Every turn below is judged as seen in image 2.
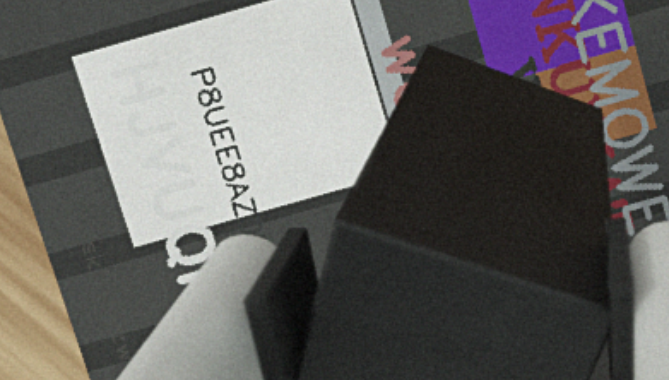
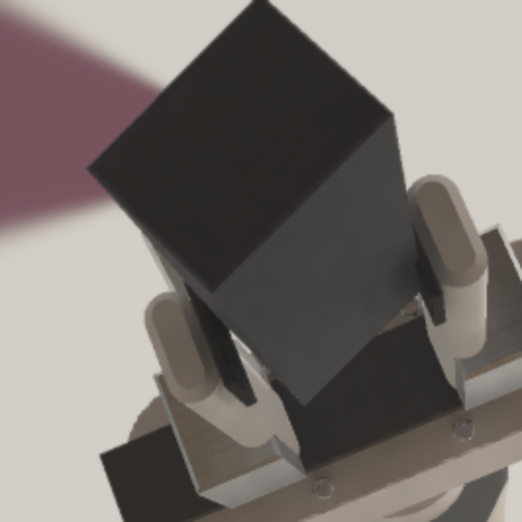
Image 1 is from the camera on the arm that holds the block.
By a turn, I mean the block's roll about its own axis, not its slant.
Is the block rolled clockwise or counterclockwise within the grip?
counterclockwise
